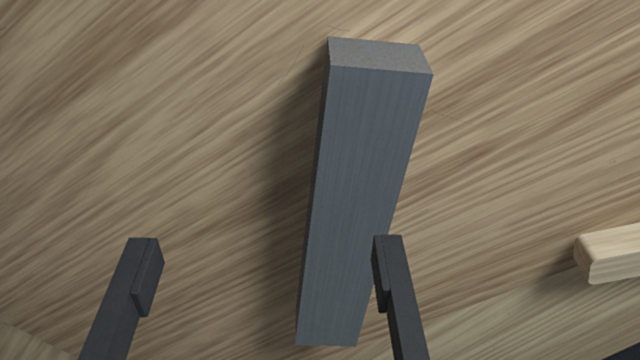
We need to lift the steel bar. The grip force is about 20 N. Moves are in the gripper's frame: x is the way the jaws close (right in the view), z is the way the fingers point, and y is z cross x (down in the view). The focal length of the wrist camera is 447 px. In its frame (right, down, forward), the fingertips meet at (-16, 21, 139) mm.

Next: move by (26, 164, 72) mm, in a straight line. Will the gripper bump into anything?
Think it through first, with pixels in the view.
Path of the gripper's tip: (267, 248) to (329, 334)
Height above the table: 94 mm to 22 mm
Nothing is in the way.
Answer: No.

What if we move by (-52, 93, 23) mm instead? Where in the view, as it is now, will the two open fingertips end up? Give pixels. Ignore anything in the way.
(105, 347) and (243, 344)

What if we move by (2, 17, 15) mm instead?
(187, 251) and (368, 248)

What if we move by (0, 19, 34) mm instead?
(193, 216) and (357, 214)

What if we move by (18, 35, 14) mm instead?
(237, 283) and (406, 281)

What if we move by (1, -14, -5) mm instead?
(148, 230) and (379, 227)
